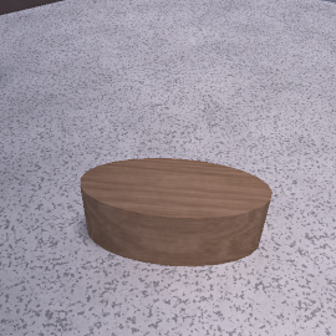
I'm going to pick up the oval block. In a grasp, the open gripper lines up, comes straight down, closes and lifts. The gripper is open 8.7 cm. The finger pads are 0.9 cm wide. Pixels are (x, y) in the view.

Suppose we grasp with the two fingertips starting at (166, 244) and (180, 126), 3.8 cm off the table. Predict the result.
The fingers miss it, and close on air.
